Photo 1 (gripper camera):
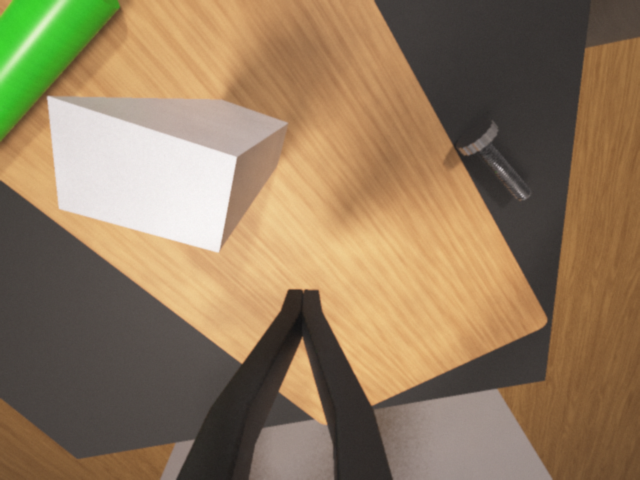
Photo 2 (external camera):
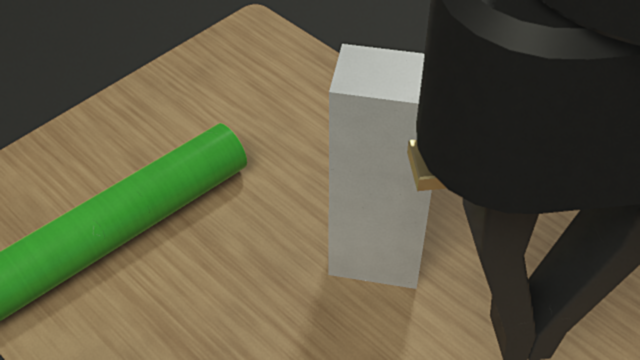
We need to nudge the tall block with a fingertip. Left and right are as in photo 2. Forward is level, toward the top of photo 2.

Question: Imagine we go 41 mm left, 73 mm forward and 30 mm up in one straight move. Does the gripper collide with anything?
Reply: Yes.
